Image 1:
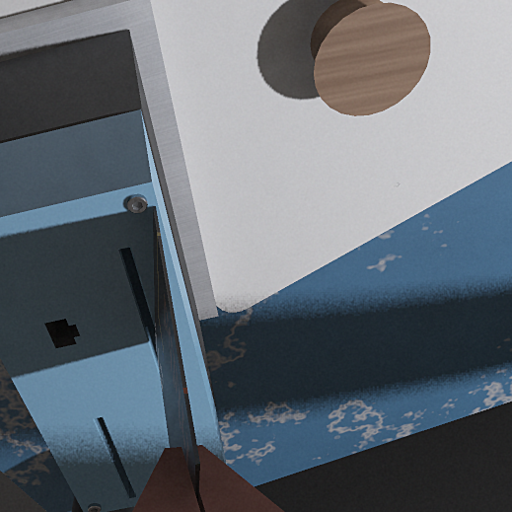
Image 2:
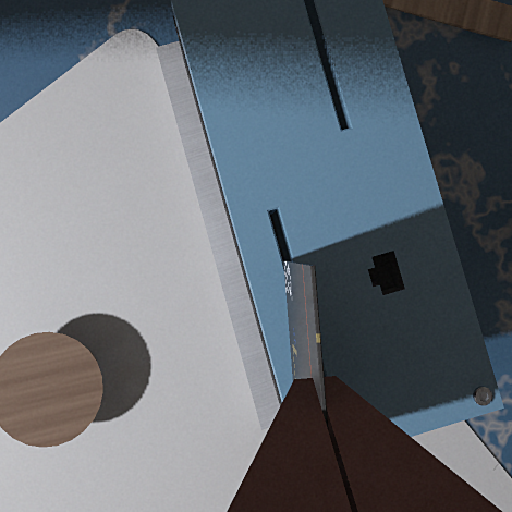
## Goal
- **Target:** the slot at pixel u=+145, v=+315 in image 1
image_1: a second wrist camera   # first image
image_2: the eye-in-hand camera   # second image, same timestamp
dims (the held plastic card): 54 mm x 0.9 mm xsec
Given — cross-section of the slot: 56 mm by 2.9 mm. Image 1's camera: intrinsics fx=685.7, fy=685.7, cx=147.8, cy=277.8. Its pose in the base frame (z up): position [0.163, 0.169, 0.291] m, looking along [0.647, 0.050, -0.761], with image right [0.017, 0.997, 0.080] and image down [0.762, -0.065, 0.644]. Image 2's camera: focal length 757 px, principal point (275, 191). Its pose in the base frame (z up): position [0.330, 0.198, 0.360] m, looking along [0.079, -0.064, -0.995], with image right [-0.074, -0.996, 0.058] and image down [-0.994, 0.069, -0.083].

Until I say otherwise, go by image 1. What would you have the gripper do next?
Roll the held plastic card 11° anticlockwise, as seen from its rear end. Shift the held plastic card 4.4 mm to the left and 15.0 mm further from the camera. Then push it straight in.
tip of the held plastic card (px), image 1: (155, 278)
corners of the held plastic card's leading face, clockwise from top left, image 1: (152, 210), (155, 209), (157, 337), (155, 337)
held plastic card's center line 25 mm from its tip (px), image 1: (164, 336)
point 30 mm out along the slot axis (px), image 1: (153, 386)
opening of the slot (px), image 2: (298, 299)
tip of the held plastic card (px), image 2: (291, 351)
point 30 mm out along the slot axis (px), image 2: (308, 305)
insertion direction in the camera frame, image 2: [-0.06, 0.08, 0.99]
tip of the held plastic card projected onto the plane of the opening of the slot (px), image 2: (291, 351)
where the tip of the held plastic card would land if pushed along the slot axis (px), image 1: (155, 278)
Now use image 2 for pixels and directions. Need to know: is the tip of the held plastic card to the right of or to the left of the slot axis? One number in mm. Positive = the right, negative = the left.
-2.1
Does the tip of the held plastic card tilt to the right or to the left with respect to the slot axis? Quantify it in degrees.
1° right
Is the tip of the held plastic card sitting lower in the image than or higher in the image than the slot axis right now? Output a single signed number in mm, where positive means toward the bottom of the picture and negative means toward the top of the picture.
15.5
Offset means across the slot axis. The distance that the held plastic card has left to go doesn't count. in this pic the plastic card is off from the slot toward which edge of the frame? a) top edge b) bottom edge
b
